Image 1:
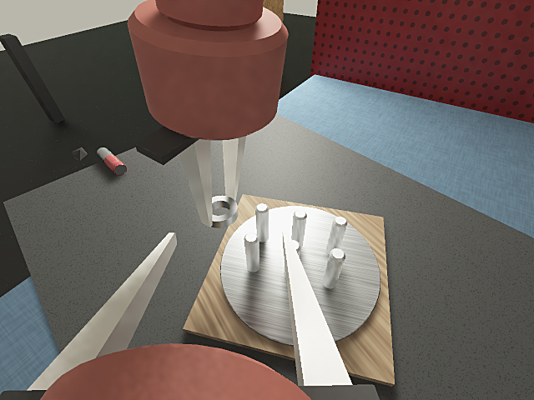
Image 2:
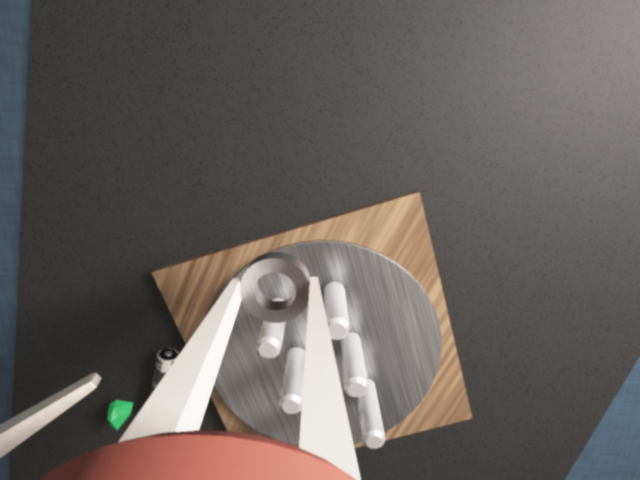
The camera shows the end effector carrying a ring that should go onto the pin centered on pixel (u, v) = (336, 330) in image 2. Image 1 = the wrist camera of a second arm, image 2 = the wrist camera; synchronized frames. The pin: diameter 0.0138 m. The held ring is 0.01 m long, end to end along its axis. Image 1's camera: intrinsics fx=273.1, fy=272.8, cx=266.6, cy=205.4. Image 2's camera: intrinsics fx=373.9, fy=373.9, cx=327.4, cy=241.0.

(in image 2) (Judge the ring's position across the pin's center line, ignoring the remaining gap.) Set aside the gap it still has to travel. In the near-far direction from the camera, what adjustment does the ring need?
Move it farther from the camera.
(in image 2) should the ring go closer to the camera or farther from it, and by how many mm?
farther from the camera, 25.5 mm
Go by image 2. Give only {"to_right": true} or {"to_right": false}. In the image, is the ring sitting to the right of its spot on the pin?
{"to_right": false}
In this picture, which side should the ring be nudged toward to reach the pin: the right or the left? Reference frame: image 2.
It should be nudged toward the right.
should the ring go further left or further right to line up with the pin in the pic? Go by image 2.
further right
